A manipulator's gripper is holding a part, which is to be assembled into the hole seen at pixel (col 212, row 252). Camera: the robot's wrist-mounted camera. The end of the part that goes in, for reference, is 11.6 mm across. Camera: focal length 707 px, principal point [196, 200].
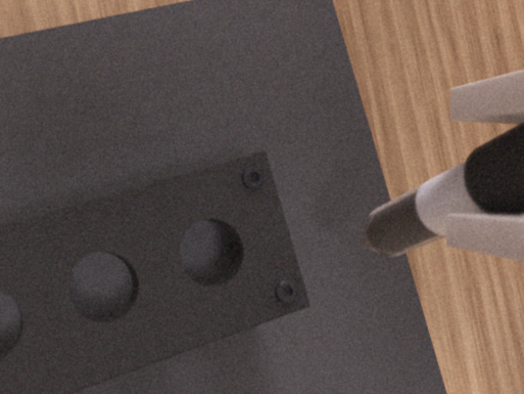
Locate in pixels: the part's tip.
[365, 242]

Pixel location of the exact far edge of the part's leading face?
[371, 241]

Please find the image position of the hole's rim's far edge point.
[243, 250]

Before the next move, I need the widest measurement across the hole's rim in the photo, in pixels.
68 px

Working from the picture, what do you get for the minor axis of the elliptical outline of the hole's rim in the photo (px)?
64 px

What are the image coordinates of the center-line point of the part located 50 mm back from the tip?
[508, 176]

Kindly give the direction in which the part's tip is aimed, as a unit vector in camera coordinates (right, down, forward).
[-0.28, 0.28, 0.92]

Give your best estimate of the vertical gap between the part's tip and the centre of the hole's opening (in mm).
5 mm

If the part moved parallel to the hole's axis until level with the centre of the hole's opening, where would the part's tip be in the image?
[354, 242]

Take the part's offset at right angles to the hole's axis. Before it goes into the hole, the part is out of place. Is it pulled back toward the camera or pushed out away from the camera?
Pushed out

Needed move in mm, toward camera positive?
37 mm

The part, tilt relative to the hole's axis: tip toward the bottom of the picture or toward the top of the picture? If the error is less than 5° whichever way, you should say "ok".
Down
